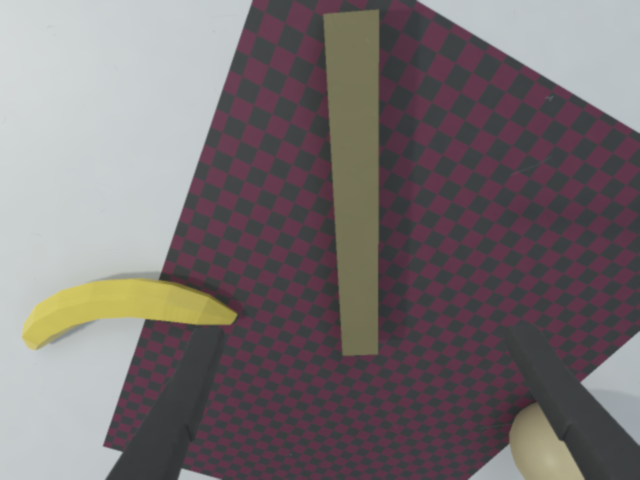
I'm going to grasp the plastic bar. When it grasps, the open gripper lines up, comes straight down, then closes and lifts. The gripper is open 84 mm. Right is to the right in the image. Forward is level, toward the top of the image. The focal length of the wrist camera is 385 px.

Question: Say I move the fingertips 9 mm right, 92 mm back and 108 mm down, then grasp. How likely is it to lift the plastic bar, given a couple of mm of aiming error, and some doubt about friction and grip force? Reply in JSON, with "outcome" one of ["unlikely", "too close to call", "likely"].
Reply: {"outcome": "likely"}
